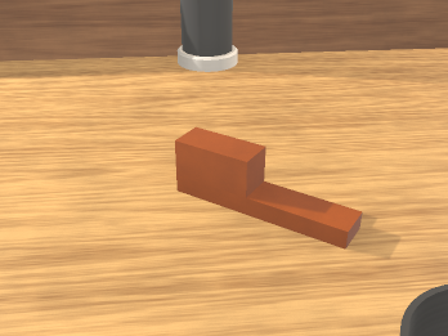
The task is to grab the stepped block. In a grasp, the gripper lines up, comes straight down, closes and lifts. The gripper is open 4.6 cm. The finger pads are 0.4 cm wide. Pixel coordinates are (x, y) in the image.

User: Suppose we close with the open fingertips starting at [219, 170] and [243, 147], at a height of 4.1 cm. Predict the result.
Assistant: It's held firmly, and lifts cleanly.
